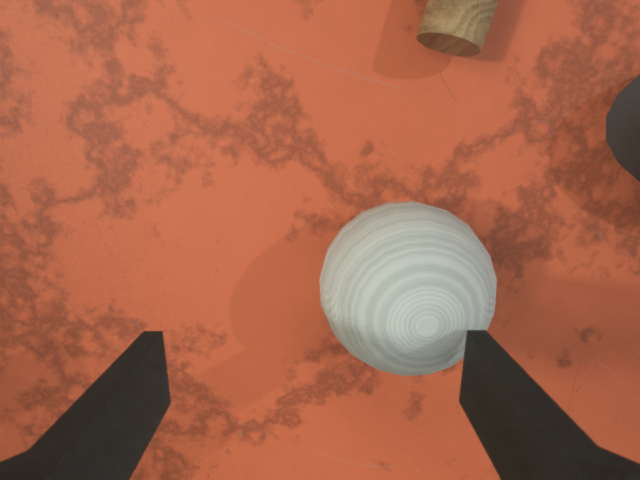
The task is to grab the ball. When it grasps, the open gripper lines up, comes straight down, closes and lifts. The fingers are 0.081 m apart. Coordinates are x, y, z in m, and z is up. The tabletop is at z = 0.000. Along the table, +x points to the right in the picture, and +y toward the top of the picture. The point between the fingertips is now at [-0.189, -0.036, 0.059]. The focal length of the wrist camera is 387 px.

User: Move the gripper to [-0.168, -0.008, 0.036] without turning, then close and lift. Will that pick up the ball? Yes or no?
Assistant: Yes
